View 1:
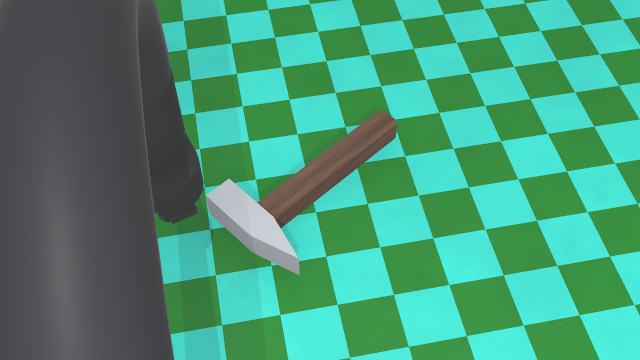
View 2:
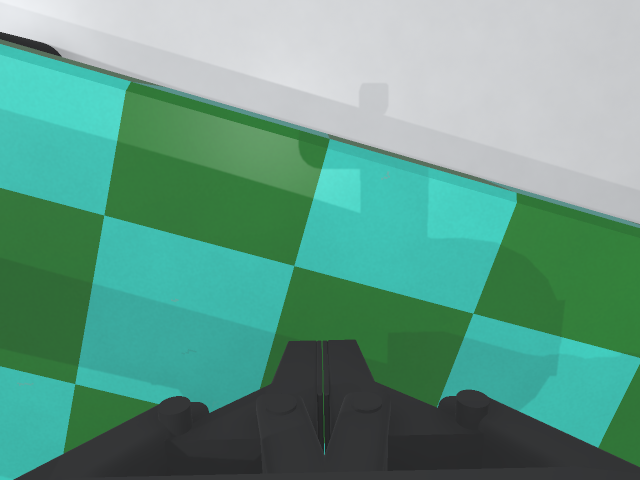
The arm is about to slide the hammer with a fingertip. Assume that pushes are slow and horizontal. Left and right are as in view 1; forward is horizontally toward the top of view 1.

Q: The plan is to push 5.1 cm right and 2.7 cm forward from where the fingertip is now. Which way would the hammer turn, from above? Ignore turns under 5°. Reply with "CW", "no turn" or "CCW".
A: CW
